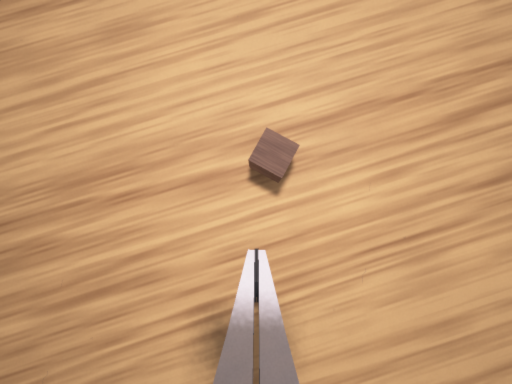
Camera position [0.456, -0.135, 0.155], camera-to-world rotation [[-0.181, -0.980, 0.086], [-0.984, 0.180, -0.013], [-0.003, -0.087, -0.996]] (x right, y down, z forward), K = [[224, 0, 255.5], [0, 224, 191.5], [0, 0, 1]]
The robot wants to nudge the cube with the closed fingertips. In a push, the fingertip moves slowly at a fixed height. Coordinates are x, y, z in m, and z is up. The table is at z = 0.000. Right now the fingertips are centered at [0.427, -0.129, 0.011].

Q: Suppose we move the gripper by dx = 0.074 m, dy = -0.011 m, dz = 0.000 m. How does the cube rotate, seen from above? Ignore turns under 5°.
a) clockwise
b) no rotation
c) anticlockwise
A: a

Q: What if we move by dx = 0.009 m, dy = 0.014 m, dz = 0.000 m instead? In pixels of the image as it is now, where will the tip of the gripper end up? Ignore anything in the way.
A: [231, 249]

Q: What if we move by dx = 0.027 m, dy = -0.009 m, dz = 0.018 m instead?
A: [262, 214]
